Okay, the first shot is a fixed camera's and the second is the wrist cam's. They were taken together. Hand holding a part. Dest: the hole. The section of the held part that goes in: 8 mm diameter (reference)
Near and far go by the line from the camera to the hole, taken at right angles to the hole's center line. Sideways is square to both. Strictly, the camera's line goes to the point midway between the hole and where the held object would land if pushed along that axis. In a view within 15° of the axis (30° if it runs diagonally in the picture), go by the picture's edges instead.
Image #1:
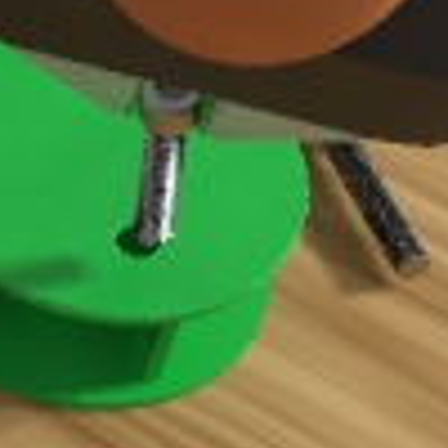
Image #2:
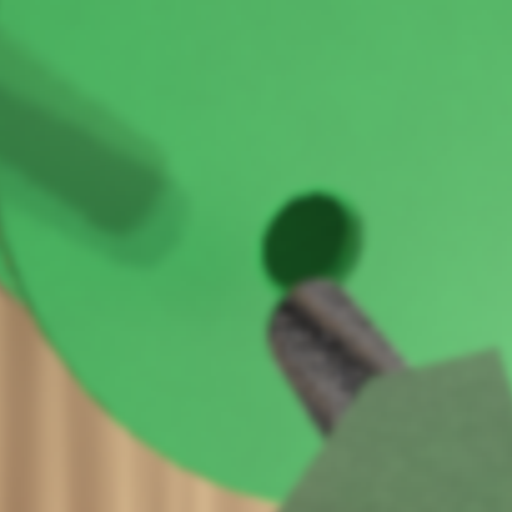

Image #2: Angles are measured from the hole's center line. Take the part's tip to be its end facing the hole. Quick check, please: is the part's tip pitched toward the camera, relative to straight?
No
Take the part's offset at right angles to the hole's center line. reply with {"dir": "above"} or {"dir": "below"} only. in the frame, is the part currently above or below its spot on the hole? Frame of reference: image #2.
{"dir": "below"}
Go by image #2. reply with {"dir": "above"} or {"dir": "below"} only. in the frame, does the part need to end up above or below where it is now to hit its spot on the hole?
{"dir": "above"}
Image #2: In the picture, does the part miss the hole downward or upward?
It misses downward in the picture.
